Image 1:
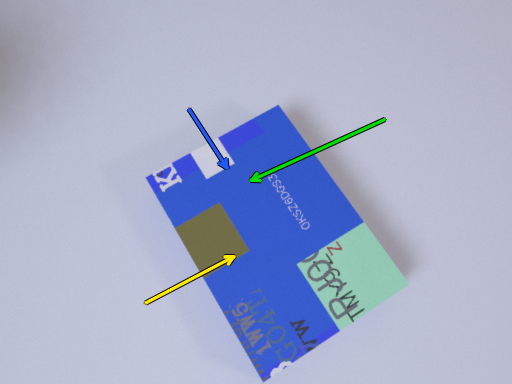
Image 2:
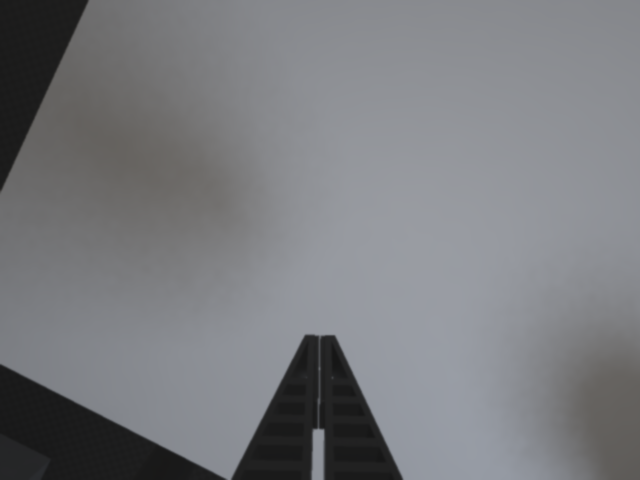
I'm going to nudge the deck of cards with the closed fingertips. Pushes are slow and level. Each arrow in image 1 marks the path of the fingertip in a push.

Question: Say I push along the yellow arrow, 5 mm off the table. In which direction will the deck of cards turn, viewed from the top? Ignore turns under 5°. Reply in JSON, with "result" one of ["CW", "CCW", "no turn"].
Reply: {"result": "no turn"}

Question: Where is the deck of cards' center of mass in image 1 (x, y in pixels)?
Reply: (271, 234)
